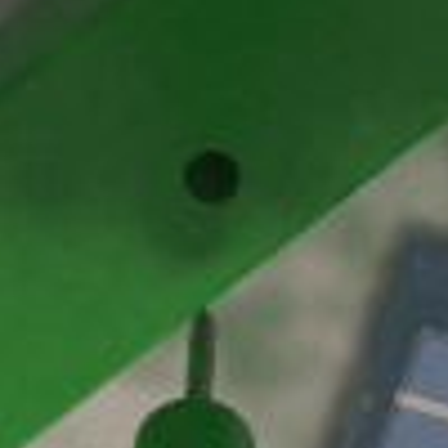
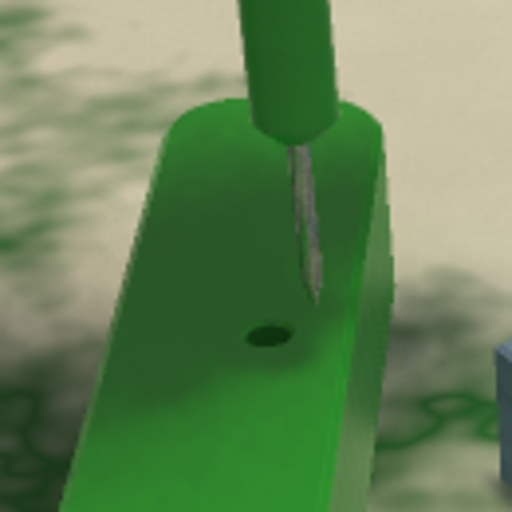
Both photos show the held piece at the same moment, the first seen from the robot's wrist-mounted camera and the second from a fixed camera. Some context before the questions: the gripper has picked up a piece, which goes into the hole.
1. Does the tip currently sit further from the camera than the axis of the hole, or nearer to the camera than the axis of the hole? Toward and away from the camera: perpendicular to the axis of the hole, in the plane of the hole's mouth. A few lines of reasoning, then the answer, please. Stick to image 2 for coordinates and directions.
Image 2: tip at [314, 304], hole at [267, 333]
Image 1: tip at [204, 308], hole at [211, 179]
Let g be the gap along the axis, d the offset away from image 2's camera, and s the offset to the right in image 2
s ≈ 5.0 mm
In image 2 it looks 2.4 mm out along the axis: 0.87 g + 0.5 d = 2.4
In image 1 it looks 10.0 mm out along the axis: 0.42 g - 0.71 d + 0.56 s = 10.0
Solving: g = 6.4 mm, d = -6.4 mm
=> Nearer
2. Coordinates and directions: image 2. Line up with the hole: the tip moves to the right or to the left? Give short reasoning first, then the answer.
Tip at [314, 304], hole at [267, 333]
Gap along the axis ≈ 6.4 mm
Pushed straight in, it lands at [319, 359]
Its miss has a component of 49.0 px to the right
Scale that way ≈ 9.74 px/mm
Offset = 49.0 / 9.74 = 5.0 mm
=> Left
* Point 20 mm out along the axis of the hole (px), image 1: [204, 299]
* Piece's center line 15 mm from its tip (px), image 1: [197, 409]
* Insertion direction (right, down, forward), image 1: [0.00, -0.23, 0.97]
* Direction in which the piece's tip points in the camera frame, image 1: [0.00, -0.23, 0.97]
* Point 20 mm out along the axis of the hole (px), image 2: [248, 156]
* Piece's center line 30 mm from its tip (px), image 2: [285, 23]
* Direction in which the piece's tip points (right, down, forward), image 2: [0.02, 0.76, 0.65]
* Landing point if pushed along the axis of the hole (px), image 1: [207, 269]
